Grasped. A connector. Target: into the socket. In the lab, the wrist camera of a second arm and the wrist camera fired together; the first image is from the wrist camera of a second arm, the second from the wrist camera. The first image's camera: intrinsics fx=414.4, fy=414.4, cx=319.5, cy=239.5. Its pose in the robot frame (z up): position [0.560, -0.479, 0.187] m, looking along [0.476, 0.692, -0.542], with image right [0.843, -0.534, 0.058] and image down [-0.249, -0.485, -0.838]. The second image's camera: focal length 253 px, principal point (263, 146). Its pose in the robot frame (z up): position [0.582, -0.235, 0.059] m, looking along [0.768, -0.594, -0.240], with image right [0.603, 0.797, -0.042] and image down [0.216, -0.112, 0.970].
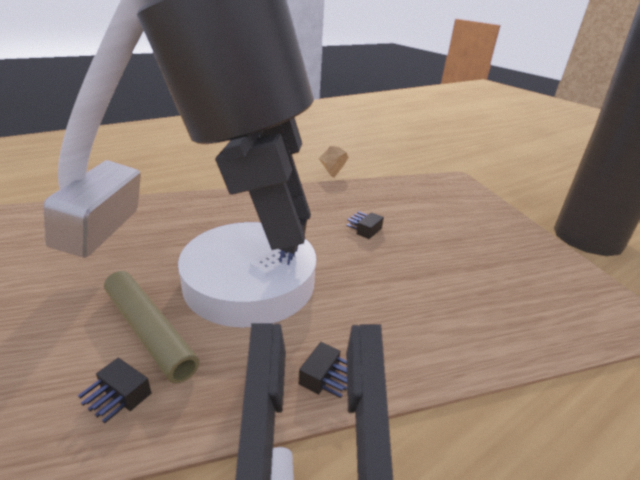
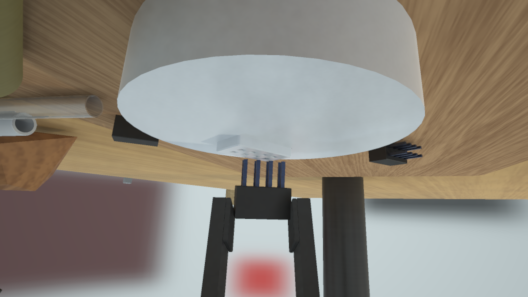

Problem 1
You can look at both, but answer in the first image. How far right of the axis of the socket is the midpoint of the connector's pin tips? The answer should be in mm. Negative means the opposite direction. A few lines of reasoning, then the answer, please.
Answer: Leading end at (288, 256), socket at (273, 259)
Gap along the axis ≈ 0.6 mm
Pushed straight in, it lands at (288, 257)
Its miss has a component of 15.1 px right
Scale that way ≈ 1.64 px/mm
Offset = 15.1 / 1.64 = 9.2 mm
Answer: 9.2
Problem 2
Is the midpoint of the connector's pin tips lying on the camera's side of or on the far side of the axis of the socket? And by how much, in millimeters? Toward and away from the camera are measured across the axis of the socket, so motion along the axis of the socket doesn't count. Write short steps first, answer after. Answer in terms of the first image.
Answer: The first image: leading end at (288, 256), socket at (273, 259)
The second image: leading end at (263, 160), socket at (254, 154)
Let g be the gap along the axis, d the offset away from the first image's camera, and s the offset to the right in the first image
s ≈ 9.2 mm
In the first image it looks 1.5 mm out along the axis: 0.81 g + 0.58 d - 0.01 s = 1.5
In the second image it looks 3.8 mm across the axis (right is positive): 0.98 d + 0.2 s = 3.8
Solving: g = 0.5 mm, d = 2.0 mm
Answer: Far side, 2.0 mm
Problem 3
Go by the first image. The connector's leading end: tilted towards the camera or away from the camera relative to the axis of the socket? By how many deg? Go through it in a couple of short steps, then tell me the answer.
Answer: If it were straight, the connector would be seen about 55° from end-on
It's seen about 54° from end-on
Its tail end leans 55 - 54 = 1° towards the camera, so its leading end points away from the camera
Answer: Away, 1°
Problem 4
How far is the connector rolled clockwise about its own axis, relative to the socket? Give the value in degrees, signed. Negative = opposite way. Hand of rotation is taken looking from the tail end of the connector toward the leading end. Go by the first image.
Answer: -29
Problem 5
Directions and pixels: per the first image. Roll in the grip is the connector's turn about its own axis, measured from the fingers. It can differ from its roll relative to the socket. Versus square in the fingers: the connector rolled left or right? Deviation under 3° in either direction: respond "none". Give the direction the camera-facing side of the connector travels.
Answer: Left
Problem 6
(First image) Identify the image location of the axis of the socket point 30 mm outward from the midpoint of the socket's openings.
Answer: (273, 216)
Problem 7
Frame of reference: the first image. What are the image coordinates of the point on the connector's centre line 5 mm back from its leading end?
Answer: (289, 249)
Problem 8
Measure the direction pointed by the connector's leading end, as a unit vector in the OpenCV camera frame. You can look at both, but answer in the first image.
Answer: [-0.16, 0.82, 0.55]
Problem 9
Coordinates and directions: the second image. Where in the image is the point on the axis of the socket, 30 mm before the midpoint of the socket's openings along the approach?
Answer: (250, 238)
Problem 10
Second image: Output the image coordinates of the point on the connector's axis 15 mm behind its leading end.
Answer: (261, 198)
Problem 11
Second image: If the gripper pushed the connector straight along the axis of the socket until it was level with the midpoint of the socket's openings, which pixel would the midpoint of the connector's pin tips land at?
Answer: (263, 159)
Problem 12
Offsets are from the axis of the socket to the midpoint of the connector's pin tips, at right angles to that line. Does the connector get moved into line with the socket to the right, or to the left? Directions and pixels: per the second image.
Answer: left
